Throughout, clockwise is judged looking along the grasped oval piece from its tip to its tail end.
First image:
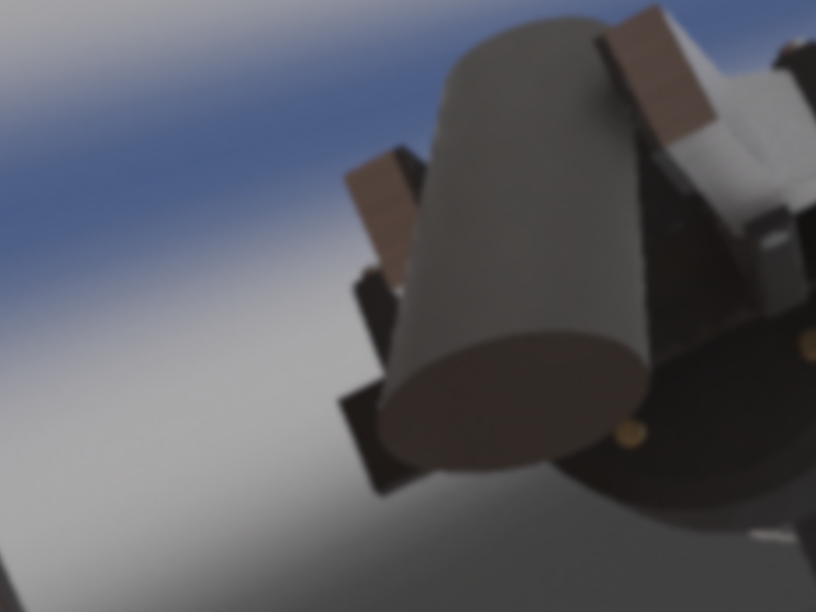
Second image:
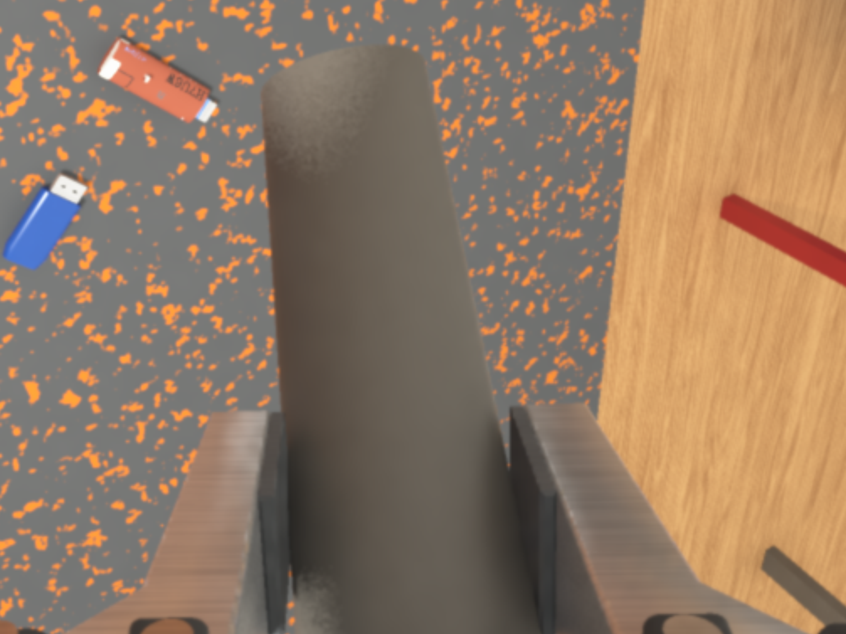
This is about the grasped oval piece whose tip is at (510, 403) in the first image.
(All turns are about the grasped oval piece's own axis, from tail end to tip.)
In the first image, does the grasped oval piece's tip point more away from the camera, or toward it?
toward
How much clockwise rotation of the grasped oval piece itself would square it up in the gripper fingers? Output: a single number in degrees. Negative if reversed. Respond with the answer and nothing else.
-11
